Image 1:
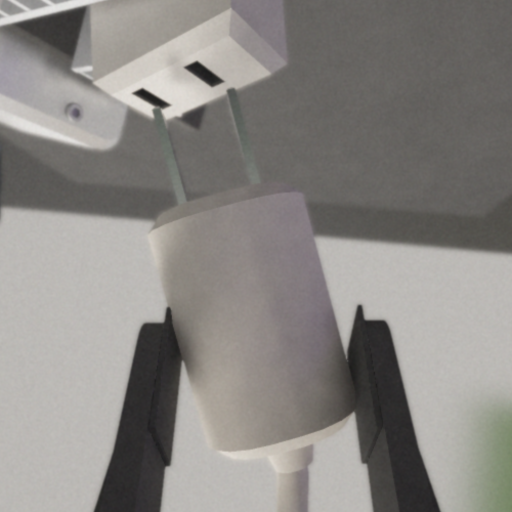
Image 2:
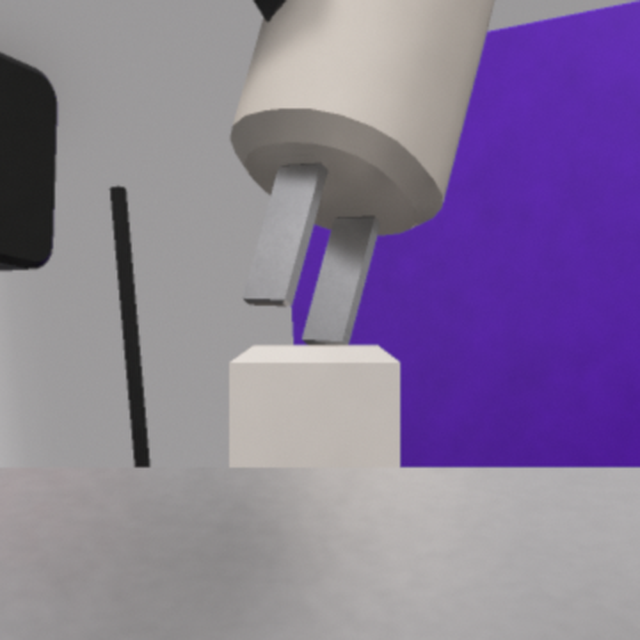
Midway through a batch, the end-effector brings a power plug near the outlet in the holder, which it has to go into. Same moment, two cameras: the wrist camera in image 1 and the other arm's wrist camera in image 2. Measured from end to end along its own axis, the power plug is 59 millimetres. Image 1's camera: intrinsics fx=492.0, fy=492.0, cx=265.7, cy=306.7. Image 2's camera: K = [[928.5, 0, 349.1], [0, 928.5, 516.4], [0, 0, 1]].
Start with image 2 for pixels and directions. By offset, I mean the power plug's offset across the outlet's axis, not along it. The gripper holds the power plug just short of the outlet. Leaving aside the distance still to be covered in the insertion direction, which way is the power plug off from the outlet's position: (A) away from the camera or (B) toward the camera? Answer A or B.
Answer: A
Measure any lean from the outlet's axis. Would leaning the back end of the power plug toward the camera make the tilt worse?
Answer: No
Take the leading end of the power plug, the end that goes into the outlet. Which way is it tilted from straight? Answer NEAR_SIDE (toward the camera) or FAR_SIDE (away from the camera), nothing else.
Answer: NEAR_SIDE
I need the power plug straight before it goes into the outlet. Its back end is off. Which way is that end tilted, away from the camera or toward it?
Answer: Away from the camera.
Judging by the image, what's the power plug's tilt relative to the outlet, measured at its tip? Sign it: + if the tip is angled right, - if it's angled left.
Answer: -15°
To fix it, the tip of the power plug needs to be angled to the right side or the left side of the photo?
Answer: It needs to be angled to the right side.
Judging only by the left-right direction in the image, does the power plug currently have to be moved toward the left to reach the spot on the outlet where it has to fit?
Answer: No
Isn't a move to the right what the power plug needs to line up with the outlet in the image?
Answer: Yes
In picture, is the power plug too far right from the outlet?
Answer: No
